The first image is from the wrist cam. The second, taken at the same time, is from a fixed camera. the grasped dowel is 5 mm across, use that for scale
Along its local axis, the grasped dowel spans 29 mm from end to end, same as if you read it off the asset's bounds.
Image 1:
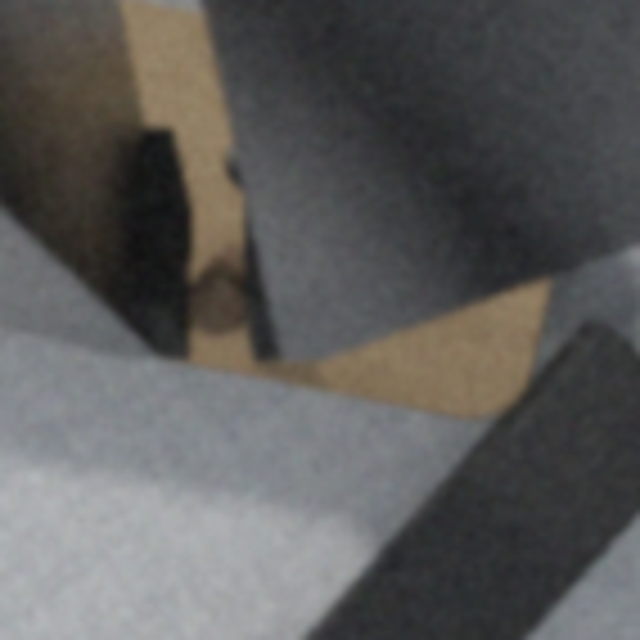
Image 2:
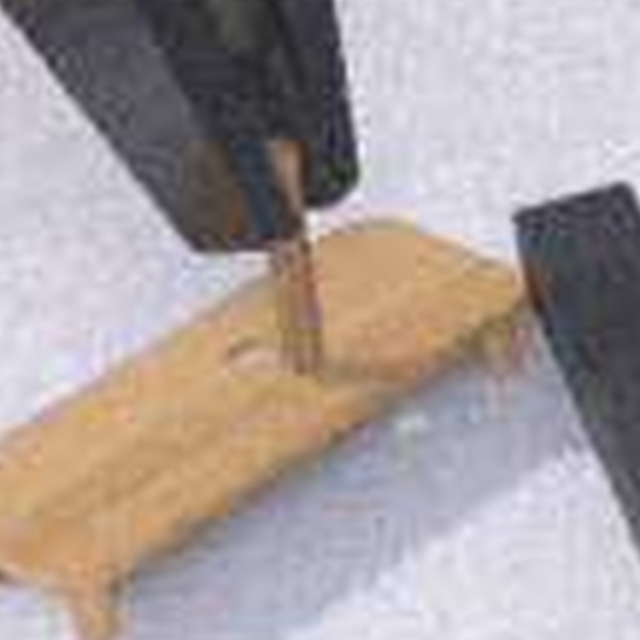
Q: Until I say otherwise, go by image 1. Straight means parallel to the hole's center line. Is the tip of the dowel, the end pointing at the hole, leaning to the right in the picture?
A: No
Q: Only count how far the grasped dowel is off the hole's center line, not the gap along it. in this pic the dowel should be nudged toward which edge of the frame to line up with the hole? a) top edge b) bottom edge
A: a
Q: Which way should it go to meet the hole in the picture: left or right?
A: Right
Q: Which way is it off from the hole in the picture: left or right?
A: Left
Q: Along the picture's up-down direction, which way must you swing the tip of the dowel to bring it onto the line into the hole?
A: Downward
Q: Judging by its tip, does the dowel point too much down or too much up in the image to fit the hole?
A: up
